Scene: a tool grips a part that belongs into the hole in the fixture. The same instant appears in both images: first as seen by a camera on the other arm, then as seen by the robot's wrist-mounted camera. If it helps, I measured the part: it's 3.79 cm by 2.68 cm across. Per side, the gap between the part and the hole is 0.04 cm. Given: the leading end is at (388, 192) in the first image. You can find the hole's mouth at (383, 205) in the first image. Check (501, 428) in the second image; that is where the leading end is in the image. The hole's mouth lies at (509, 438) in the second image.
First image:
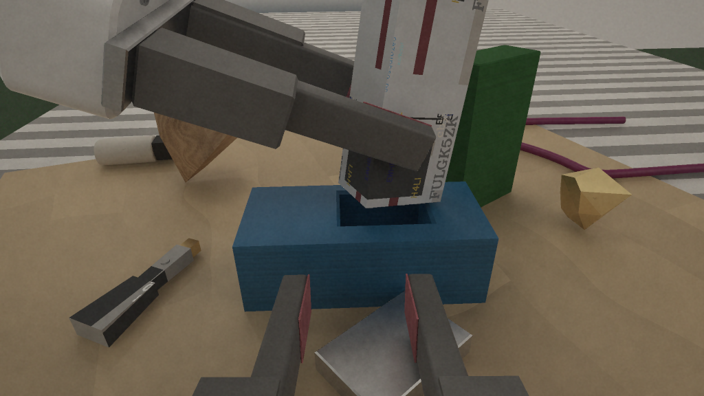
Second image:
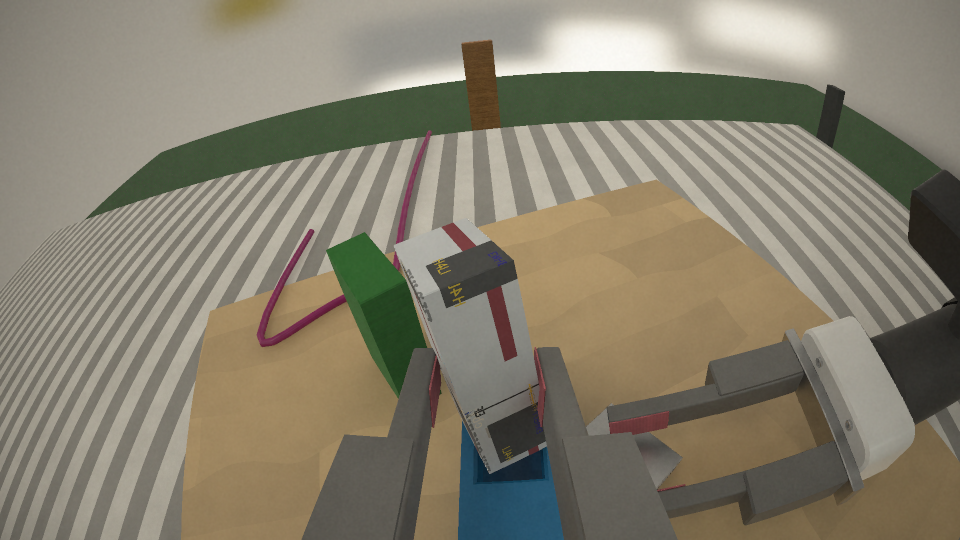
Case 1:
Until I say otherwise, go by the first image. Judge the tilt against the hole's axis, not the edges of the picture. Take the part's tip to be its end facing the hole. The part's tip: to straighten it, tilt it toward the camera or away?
Away, by 7.9°.

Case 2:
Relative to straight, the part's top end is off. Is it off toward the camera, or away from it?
away

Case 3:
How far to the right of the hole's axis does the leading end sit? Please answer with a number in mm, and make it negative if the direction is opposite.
2.3

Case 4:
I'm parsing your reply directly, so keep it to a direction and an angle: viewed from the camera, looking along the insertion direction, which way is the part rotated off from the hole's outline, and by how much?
counterclockwise 23.6°

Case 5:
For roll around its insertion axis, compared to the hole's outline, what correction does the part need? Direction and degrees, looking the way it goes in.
Clockwise 23.6°

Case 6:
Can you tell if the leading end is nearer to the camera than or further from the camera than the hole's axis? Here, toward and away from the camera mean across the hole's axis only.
further

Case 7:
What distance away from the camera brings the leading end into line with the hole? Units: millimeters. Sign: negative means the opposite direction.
-3.4

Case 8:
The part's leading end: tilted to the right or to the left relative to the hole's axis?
left

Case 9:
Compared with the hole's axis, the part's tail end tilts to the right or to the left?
right

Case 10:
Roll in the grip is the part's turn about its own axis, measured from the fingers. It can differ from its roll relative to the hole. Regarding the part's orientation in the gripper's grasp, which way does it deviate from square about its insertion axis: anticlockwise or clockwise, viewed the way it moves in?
Anticlockwise

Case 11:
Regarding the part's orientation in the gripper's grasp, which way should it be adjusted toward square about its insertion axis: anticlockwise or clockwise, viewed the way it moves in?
Clockwise

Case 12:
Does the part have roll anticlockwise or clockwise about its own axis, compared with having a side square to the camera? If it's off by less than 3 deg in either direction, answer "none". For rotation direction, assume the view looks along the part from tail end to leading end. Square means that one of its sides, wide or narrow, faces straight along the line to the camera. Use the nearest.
anticlockwise
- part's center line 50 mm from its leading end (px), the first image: (409, 78)
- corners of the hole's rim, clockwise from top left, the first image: (339, 191), (420, 189), (432, 221), (340, 224)
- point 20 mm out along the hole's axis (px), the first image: (384, 165)
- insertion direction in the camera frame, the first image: [0.01, 0.86, 0.51]
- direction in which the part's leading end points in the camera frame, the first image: [-0.13, 0.91, 0.39]
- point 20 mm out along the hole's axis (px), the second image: (506, 415)
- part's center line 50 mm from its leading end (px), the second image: (474, 341)
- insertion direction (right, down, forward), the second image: [0.10, 0.76, 0.64]
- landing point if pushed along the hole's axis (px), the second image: (502, 433)
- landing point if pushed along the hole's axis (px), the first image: (388, 202)

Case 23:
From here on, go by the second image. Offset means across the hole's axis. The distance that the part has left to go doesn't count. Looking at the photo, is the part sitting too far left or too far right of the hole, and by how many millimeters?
Too far left, 2.9 mm

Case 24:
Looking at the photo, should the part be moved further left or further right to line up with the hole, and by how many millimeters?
Further right, 2.9 mm
